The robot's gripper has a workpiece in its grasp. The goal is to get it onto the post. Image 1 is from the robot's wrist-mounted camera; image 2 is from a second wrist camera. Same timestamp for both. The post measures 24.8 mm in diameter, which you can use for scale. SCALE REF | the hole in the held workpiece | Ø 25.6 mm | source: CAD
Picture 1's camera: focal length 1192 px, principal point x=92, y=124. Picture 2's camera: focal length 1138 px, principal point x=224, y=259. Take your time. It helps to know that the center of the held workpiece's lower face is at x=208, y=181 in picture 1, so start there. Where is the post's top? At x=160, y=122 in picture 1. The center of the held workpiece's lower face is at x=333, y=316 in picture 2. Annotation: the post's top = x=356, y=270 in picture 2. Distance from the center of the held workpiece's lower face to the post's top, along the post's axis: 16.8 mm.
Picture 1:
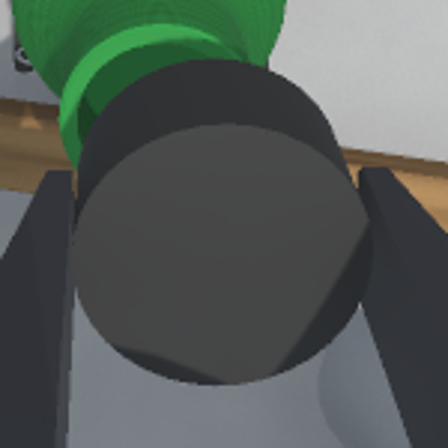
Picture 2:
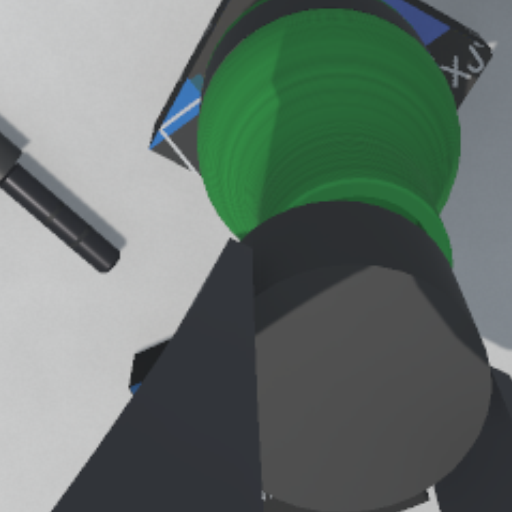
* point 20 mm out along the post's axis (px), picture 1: x=168, y=197
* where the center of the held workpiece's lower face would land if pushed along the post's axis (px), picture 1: x=198, y=119

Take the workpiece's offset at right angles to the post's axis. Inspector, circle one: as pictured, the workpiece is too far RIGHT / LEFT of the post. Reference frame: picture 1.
Right
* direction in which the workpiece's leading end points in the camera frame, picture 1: [0.02, -0.40, 0.91]
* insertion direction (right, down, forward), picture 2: [0.01, -0.40, 0.91]
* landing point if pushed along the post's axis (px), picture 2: x=323, y=257
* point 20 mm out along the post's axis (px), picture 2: x=372, y=344
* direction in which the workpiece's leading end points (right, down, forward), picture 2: [0.01, -0.41, 0.91]

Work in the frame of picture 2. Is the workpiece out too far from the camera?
No

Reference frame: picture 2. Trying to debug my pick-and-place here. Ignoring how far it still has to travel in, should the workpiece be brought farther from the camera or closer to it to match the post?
Farther
